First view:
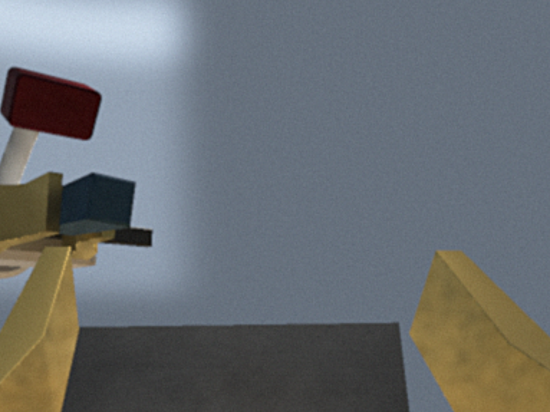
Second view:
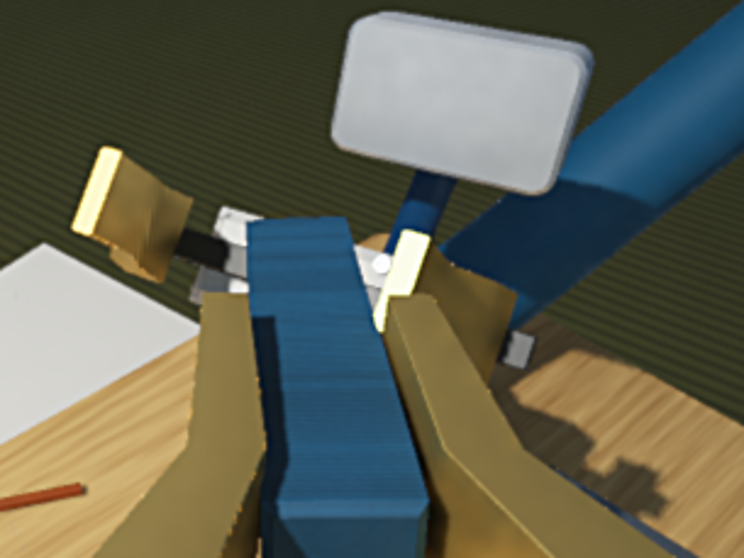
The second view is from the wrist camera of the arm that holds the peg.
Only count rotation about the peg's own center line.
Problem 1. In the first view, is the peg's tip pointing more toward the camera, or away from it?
Toward
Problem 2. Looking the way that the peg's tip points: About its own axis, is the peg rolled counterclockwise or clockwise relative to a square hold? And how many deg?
Counterclockwise, 4.0°
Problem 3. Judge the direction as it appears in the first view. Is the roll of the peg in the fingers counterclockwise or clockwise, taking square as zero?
Clockwise
